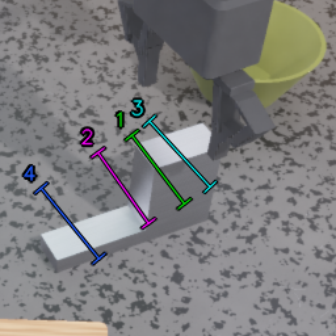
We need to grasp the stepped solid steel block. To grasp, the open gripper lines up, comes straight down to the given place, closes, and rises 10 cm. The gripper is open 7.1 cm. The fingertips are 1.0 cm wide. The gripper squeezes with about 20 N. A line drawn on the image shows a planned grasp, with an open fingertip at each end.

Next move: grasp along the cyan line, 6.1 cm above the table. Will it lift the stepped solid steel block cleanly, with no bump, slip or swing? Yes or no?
Yes
